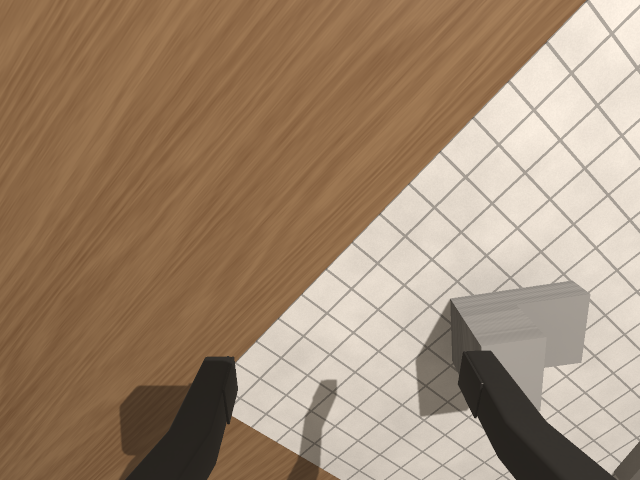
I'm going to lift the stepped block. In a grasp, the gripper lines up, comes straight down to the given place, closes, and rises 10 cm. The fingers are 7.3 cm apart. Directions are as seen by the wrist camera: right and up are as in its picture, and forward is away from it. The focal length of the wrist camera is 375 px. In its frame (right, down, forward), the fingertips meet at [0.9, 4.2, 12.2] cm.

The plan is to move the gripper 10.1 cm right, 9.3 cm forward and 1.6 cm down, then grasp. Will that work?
Yes
